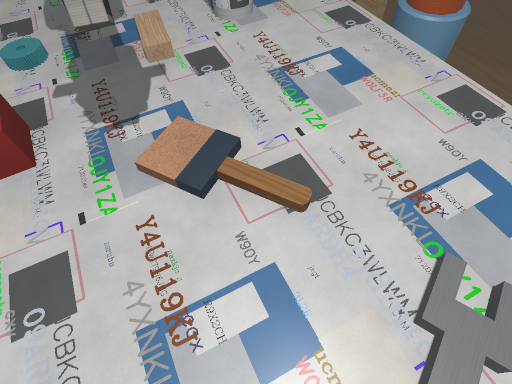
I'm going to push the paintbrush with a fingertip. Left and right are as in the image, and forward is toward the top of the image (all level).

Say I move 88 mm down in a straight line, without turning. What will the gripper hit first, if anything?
Nothing
